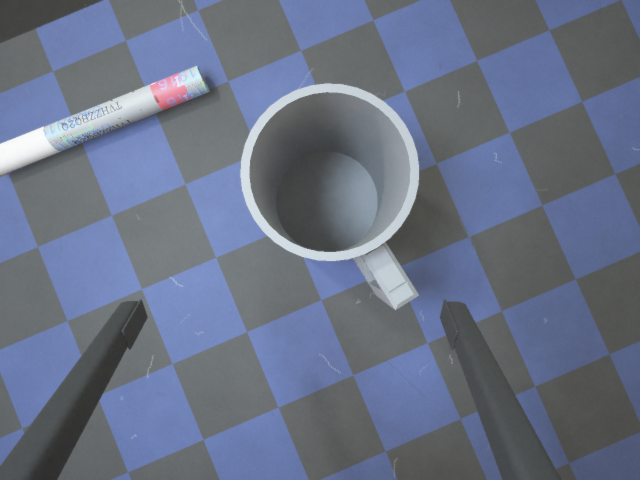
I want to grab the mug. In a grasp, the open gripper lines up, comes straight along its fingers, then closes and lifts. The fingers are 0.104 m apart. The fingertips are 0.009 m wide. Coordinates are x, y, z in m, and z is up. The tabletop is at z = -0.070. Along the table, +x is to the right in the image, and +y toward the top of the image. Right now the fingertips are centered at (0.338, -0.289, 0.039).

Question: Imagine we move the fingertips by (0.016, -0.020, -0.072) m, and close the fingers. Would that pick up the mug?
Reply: No.

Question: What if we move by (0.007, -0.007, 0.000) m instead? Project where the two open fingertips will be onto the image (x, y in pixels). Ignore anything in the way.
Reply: (163, 328) and (461, 328)

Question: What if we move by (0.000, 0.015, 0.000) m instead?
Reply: (145, 266) and (441, 266)

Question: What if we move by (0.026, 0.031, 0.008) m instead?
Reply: (214, 217) and (527, 217)
